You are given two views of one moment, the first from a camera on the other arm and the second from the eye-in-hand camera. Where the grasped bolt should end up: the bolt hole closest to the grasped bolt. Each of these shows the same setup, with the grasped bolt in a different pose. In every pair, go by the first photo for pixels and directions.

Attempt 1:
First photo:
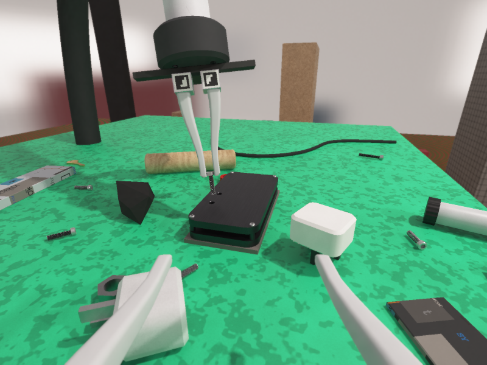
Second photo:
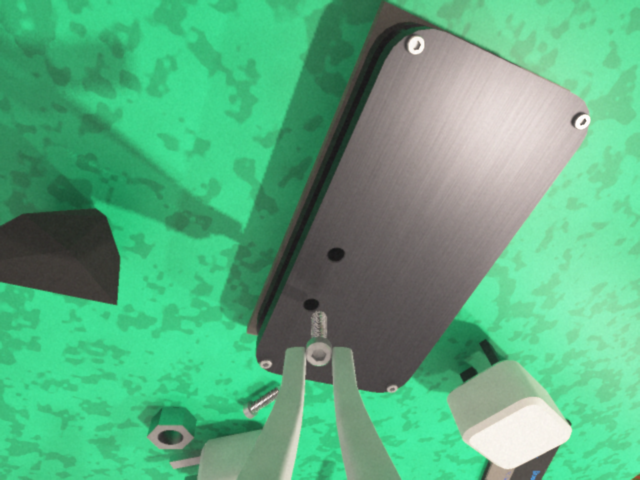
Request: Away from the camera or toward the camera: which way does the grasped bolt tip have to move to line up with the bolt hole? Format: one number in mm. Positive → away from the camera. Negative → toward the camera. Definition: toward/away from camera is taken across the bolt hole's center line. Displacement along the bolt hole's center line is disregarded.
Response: -2.0
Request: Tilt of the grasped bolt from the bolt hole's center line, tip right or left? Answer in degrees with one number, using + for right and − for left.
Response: 5
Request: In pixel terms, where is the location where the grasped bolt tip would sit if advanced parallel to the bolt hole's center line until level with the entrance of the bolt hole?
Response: [213, 201]
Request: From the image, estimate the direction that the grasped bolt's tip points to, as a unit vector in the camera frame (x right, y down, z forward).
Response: [0.13, 0.98, 0.13]
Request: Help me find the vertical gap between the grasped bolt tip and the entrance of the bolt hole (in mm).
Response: 8.4 mm

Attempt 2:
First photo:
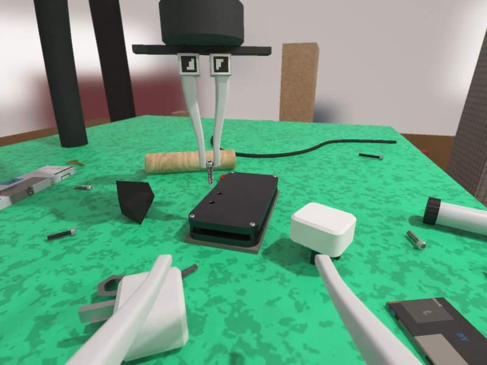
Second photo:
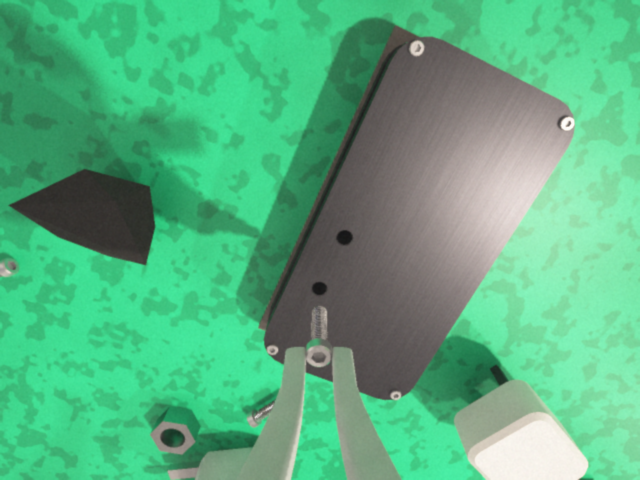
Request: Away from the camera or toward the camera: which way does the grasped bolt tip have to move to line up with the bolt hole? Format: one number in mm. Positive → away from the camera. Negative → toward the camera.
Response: -2.0
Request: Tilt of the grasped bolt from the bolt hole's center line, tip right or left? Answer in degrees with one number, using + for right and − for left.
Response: 0
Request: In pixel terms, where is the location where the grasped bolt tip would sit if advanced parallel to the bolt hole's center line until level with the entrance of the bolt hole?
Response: [211, 201]
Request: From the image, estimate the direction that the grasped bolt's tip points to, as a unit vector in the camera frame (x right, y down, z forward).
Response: [0.00, 0.90, 0.43]
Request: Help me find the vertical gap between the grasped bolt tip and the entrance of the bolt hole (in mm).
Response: 20.0 mm
